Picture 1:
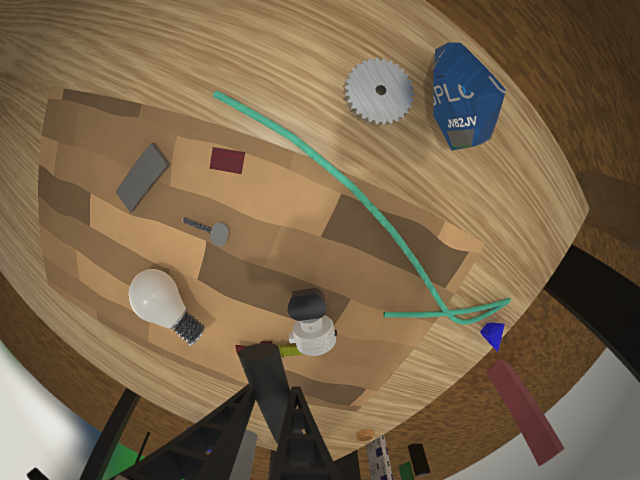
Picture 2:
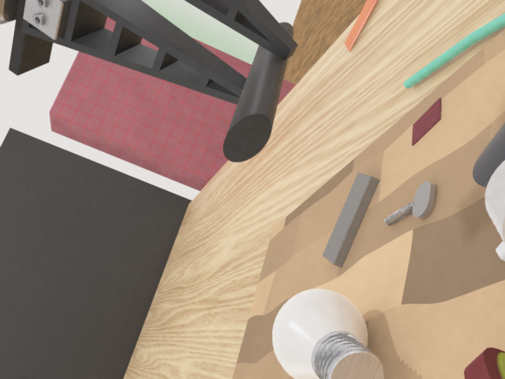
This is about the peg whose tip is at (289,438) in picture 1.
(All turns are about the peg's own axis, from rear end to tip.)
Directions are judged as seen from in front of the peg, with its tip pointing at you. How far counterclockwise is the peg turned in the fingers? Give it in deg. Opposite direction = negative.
-13.4
